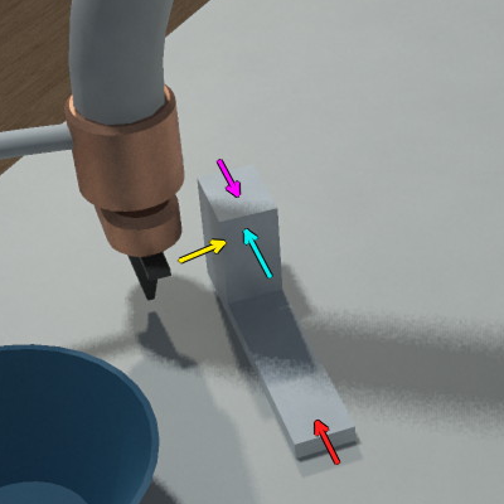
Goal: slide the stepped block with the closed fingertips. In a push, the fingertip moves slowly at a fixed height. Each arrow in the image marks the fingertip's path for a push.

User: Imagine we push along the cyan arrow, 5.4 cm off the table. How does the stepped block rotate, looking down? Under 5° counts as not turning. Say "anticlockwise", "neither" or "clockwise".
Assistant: neither
